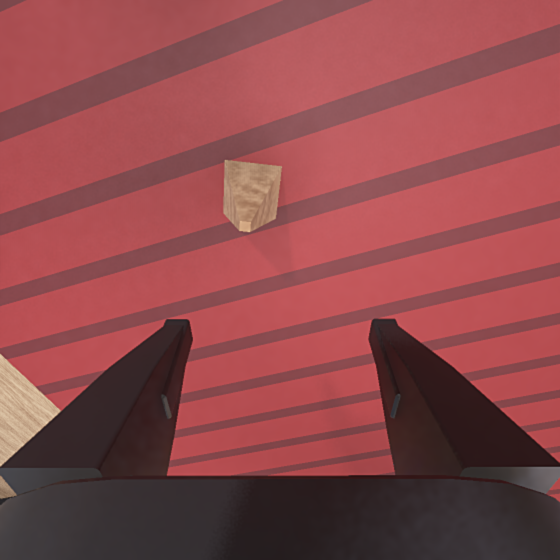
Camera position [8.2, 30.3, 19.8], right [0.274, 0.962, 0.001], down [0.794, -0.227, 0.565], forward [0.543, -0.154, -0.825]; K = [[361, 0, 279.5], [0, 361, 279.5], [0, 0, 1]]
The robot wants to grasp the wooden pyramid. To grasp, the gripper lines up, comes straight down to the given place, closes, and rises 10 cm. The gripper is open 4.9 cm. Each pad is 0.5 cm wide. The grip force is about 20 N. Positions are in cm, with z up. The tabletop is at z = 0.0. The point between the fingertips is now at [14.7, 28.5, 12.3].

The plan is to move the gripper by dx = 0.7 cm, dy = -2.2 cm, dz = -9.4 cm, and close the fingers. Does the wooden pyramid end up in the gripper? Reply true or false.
true
